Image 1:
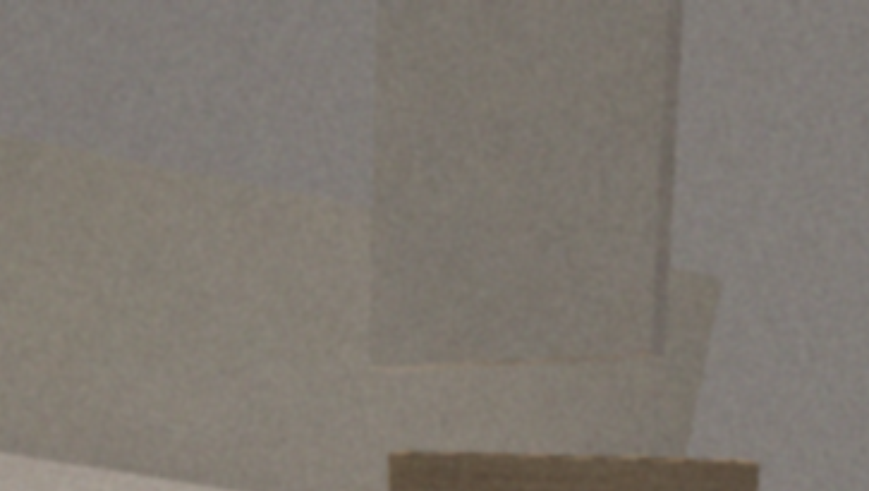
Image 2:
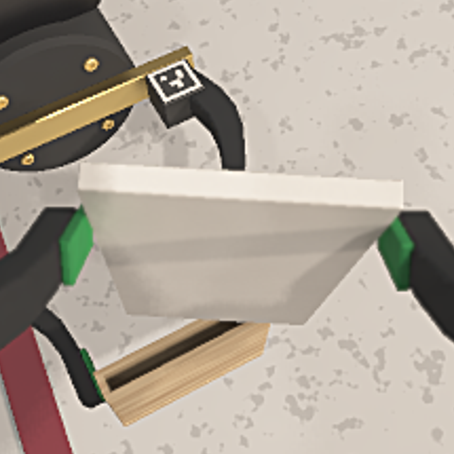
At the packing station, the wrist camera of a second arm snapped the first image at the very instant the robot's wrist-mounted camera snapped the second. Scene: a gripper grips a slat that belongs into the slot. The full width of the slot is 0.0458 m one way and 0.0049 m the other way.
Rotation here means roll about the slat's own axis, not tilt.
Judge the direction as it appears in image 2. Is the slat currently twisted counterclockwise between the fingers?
no
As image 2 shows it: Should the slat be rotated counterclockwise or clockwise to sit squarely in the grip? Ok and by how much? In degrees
counterclockwise, 2 degrees
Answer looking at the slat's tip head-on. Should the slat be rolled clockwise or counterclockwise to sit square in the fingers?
clockwise
